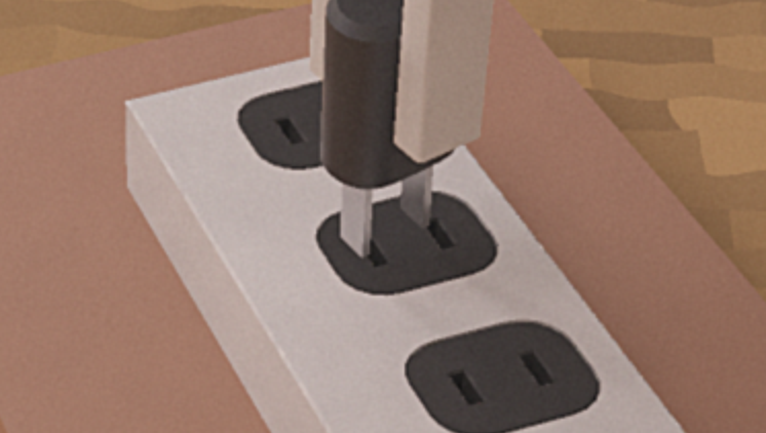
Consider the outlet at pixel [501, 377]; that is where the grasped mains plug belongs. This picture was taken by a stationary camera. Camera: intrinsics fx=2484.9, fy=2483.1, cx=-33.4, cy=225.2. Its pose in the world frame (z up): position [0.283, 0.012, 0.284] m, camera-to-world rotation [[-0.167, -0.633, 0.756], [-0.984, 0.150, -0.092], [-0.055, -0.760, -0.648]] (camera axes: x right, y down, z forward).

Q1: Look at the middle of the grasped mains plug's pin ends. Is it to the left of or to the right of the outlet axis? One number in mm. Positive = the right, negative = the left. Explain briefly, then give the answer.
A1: Leading end at (384, 232), outlet at (501, 377)
Gap along the axis ≈ 4.7 mm
Pushed straight in, it lands at (383, 252)
Its miss has a component of 129.6 px to the left
Scale that way ≈ 6.02 px/mm
Offset = 129.6 / 6.02 = 21.5 mm
=> -21.5

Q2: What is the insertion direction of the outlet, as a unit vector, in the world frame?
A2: [0.00, 0.00, -1.00]

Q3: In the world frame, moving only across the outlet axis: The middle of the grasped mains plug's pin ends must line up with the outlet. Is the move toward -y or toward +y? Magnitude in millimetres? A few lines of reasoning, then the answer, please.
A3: Move to the right ≈ 21.5 mm, along [-0.36, -0.93, 0.00]
Move away from the viewer ≈ -28.3 mm, along [0.93, -0.36, 0.00]
y: 21.5 × -0.93 + -28.3 × -0.36 = -9.8 mm
=> 9.8 mm -y

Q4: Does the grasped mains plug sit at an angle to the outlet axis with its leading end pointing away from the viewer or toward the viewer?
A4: away

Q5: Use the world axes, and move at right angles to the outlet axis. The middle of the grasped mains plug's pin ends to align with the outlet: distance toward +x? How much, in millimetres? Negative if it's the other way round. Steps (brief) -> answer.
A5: Move to the right ≈ 21.5 mm, along [-0.36, -0.93, 0.00]
Move away from the viewer ≈ -28.3 mm, along [0.93, -0.36, 0.00]
x: 21.5 × -0.36 + -28.3 × 0.93 = -34.1 mm
=> -34.1

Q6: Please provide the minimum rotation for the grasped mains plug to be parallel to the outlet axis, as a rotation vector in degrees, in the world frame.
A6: [2, 3, 0]

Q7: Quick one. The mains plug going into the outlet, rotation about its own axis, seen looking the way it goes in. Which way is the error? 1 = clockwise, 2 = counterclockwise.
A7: 2

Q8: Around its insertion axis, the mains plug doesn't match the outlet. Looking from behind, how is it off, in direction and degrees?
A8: Counter-clockwise by 12°

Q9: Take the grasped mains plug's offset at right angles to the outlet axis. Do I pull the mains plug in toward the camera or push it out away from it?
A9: Pull it in toward the camera, 28.3 mm.

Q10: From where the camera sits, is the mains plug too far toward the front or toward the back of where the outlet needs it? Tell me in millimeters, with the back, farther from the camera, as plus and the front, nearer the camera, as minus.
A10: +28.3 mm

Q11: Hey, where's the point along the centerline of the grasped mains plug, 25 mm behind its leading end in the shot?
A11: (390, 124)

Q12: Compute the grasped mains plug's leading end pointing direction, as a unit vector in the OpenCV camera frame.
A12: [0.07, 0.72, 0.69]

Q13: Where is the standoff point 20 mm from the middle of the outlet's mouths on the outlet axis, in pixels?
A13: (512, 286)

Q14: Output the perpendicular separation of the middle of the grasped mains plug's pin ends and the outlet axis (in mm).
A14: 35.6
